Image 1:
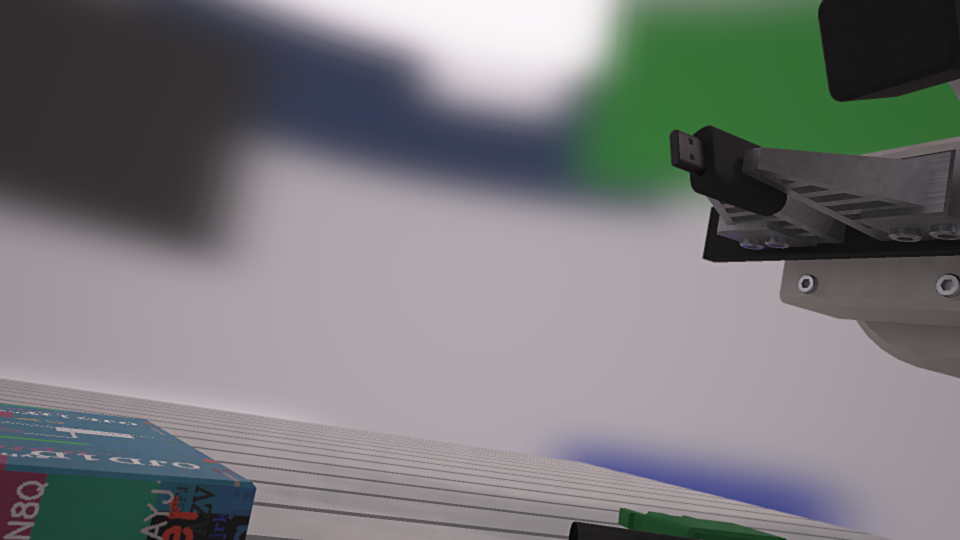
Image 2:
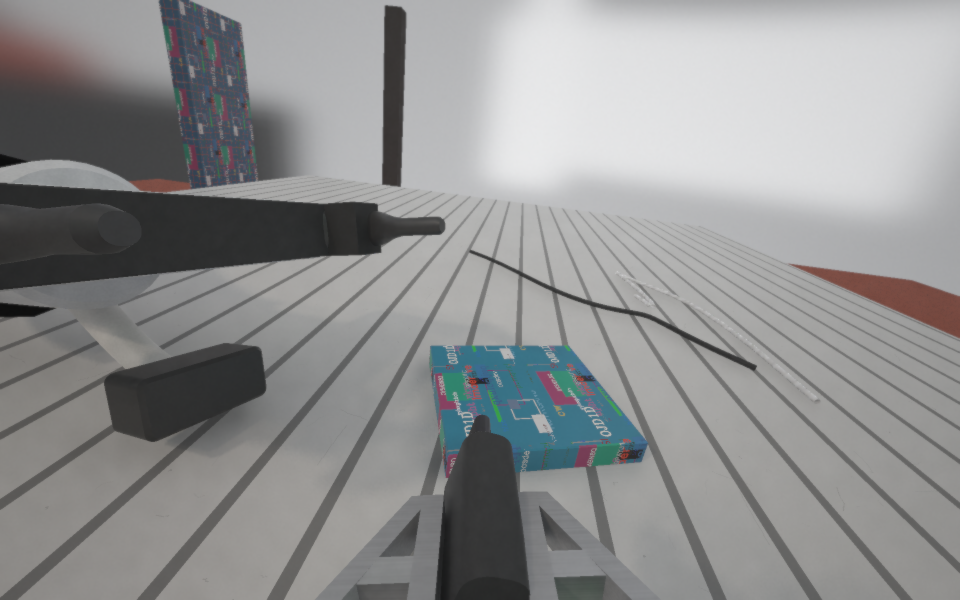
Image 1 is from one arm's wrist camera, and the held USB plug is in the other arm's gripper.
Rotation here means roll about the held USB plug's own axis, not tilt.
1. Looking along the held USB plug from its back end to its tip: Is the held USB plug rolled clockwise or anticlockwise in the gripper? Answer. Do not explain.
Clockwise
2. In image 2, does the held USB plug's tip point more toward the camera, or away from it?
Away
